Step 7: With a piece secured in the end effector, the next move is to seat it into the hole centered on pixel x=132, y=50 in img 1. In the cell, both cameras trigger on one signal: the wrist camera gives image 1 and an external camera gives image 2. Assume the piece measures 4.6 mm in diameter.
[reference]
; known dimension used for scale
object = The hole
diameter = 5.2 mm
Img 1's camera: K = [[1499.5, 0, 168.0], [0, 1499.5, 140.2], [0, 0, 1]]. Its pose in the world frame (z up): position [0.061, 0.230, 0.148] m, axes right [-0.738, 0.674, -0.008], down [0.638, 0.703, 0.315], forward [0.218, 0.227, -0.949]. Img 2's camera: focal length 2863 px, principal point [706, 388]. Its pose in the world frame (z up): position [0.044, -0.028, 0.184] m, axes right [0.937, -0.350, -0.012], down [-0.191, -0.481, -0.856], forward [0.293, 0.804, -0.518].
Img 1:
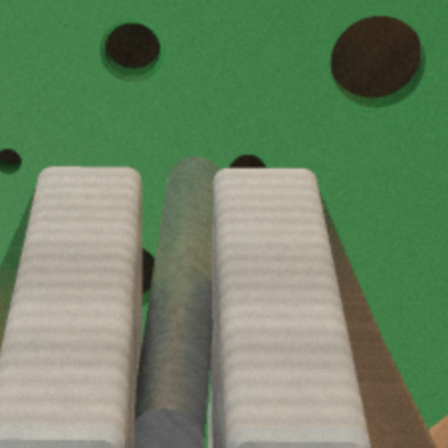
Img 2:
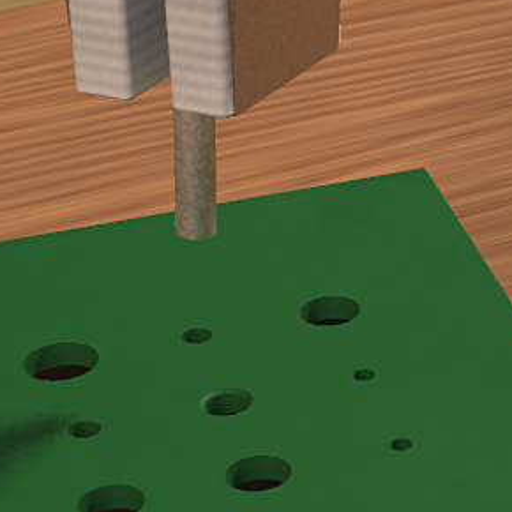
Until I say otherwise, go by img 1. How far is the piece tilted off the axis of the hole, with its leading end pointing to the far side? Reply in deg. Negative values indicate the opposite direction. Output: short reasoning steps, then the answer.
If it were straight, the piece would be seen about 20° from end-on
It's seen about 25° from end-on
Its tail end leans 25 - 20 = 5° to the far side, so its leading end points to the near side
Answer: -5

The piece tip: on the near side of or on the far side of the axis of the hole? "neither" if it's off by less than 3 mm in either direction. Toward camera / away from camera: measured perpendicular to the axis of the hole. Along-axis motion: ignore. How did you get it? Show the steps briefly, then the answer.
Img 1: leading end at [195, 182], hole at [132, 50]
Img 2: leading end at [196, 231], hole at [226, 401]
Let g be the gap along the axis, d the offset away from img 1's camera, and s the offset to the right in img 1
s ≈ 6.0 mm
In img 1 it looks 10.2 mm out along the axis: 0.26 g + 0.96 d - 0.08 s = 10.2
In img 2 it looks 19.7 mm out along the axis: 0.86 g + 0.42 d + 0.3 s = 19.7
Solving: g = 17.7 mm, d = 6.3 mm
Answer: Far side

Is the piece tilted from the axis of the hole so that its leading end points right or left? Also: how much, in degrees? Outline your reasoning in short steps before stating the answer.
Leading end at [195, 182]
30 mm back along its center line: [173, 374]
If it were straight, that would be at [199, 341]
The difference has a component of 24.8 px left
At about 15.53 px/mm, that's 24.8 / 15.53 = 1.6 mm
Its tail end leans asin(1.6 / 30) = 3° that way, so its leading end points right
Answer: 3° right
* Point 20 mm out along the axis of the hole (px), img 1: [124, 115]
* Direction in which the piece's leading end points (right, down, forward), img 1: [0.06, -0.39, 0.92]
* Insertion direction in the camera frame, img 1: [0.01, -0.31, 0.95]
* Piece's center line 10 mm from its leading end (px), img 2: [194, 150]
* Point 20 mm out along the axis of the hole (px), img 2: [208, 247]
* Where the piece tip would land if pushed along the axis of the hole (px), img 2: [211, 365]
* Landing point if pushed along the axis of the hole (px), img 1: [193, 117]

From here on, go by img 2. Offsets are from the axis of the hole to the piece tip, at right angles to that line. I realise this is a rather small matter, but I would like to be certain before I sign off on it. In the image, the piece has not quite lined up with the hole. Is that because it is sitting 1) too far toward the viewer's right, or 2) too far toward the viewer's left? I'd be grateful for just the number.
2

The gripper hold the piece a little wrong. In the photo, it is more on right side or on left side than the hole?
Left side
